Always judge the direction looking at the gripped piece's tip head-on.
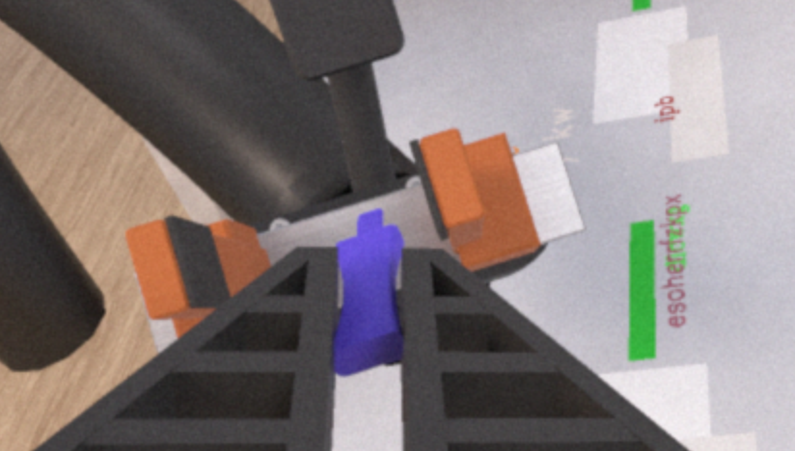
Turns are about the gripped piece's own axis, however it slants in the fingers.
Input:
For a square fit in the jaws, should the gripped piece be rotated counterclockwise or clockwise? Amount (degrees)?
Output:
22 deg counterclockwise
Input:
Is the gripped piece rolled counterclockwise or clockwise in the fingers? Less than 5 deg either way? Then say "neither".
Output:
Clockwise
